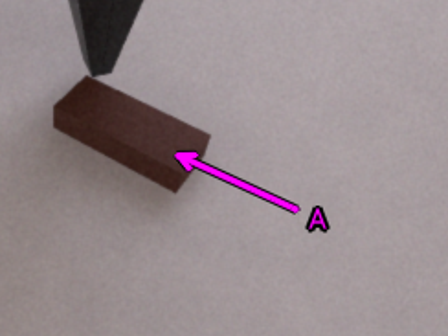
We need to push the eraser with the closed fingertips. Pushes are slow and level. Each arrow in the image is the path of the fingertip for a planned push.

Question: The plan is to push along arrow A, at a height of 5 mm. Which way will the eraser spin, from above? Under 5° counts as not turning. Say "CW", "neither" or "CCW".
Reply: neither
